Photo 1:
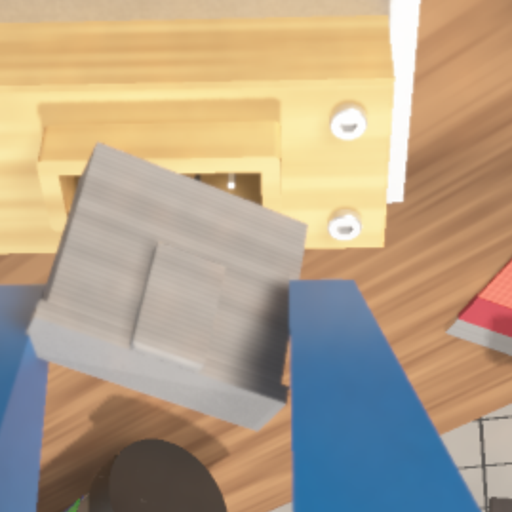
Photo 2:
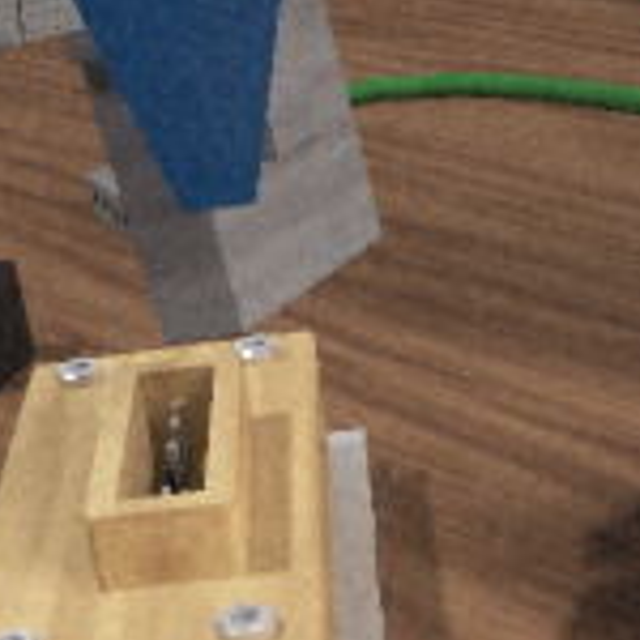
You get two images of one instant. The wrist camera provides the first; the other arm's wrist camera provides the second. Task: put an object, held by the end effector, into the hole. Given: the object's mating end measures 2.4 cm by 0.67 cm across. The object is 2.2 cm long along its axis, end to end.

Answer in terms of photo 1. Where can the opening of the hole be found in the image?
x=162, y=195
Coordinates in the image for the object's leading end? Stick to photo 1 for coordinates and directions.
x=195, y=198
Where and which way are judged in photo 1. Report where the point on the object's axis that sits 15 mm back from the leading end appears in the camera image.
x=167, y=315
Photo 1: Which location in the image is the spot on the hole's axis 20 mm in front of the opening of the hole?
x=151, y=319
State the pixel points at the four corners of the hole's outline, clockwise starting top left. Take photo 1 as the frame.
x=58, y=175, x=261, y=171, x=262, y=214, x=67, y=217
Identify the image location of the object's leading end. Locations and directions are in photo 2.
x=280, y=290
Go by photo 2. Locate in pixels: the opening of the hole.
x=168, y=428
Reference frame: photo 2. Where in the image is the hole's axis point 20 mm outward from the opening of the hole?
x=123, y=192
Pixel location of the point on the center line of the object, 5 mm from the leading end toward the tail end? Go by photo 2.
x=263, y=225
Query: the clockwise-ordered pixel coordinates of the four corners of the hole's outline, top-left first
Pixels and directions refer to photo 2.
x=136, y=373, x=215, y=363, x=204, y=490, x=114, y=501
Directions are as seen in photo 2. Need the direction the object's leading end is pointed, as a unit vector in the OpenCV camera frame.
[0.26, 0.89, 0.38]
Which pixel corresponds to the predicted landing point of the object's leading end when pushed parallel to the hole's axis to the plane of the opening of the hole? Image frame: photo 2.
x=302, y=439
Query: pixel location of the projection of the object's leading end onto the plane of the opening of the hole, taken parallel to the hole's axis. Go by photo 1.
x=199, y=123
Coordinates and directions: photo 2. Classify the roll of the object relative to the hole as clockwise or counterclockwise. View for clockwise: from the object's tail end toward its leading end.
clockwise
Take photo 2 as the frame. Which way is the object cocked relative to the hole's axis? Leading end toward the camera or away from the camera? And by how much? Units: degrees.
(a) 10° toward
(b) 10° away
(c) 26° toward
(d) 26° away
a
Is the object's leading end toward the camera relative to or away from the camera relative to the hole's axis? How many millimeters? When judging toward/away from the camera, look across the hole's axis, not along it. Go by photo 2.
toward, 6.4 mm
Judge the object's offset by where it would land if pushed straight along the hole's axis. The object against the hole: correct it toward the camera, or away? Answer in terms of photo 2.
away
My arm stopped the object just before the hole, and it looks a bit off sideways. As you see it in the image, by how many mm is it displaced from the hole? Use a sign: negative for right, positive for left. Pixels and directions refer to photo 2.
-10.6 mm
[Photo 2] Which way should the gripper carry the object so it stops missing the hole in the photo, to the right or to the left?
It should carry it to the left.
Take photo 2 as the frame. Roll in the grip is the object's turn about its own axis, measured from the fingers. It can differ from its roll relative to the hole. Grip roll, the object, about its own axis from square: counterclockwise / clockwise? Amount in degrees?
clockwise, 25°
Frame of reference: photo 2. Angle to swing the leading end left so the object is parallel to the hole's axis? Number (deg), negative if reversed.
+7
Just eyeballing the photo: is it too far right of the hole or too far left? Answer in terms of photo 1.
It's too far right.
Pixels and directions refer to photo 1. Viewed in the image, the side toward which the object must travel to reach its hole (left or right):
Left
